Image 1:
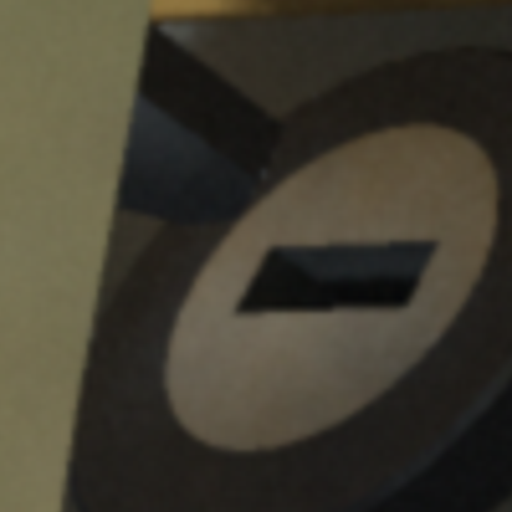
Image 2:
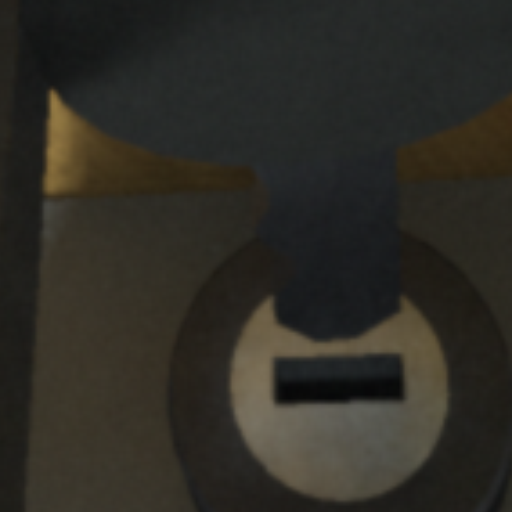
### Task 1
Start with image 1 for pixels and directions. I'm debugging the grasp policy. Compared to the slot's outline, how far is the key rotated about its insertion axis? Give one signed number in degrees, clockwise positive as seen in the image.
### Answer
-4°
